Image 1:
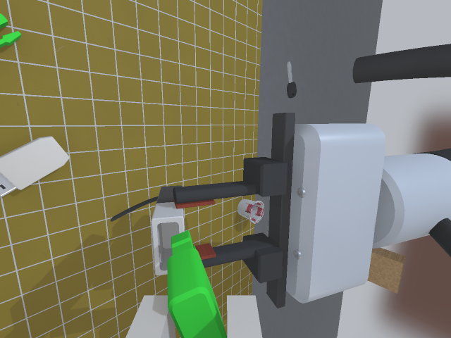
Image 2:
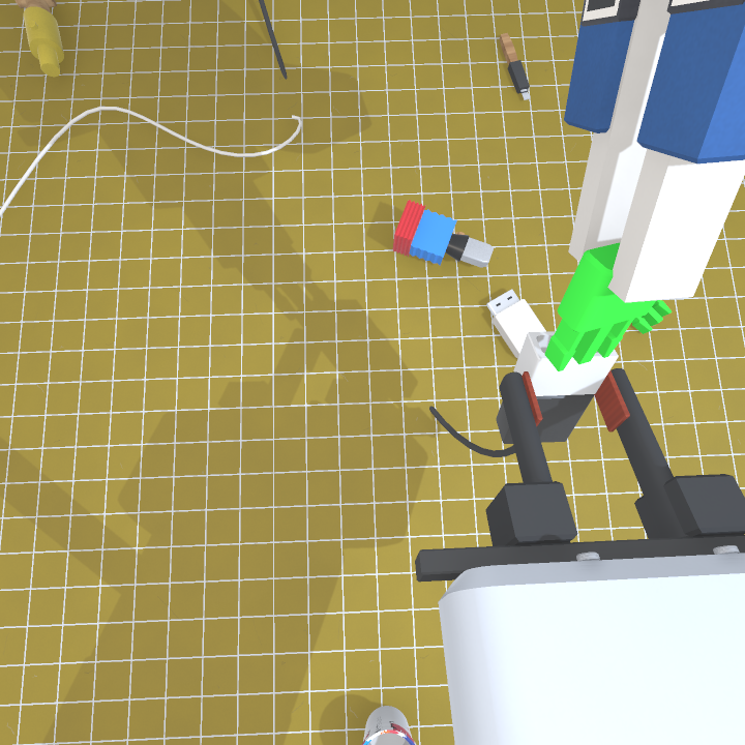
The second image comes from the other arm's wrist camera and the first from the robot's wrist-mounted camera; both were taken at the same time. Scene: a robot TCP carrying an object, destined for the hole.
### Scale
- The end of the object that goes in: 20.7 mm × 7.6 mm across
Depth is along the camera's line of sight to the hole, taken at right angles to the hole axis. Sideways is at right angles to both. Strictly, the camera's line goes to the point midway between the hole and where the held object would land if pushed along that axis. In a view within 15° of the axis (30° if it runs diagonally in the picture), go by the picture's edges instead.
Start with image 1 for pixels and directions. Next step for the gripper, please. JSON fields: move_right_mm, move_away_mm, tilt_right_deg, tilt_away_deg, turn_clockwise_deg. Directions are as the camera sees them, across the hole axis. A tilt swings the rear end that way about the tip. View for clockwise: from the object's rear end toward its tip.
{"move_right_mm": -7.5, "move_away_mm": -1.7, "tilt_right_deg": -4, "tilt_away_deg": 0, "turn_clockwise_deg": 17}
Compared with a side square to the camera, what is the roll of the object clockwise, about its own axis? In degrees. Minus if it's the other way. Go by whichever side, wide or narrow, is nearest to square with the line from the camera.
-10
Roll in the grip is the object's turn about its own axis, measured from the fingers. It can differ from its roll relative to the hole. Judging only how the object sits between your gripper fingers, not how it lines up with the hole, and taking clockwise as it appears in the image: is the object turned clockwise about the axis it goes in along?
No
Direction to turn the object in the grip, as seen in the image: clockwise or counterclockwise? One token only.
clockwise
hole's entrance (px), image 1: [169, 246]
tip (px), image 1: [187, 252]
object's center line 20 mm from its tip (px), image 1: [193, 284]
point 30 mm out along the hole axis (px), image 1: [164, 300]
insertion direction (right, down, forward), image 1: [-0.20, -0.19, 0.96]
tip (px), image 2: [576, 355]
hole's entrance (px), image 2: [572, 343]
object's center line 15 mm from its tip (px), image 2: [596, 320]
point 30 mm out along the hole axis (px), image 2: [610, 265]
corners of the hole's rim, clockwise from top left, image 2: [535, 335], [599, 333], [610, 352], [543, 354]
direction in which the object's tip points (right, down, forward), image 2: [0.00, 0.62, 0.78]
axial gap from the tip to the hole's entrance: 0.0022 m
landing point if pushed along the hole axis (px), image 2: [574, 360]
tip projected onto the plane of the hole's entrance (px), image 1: [187, 249]
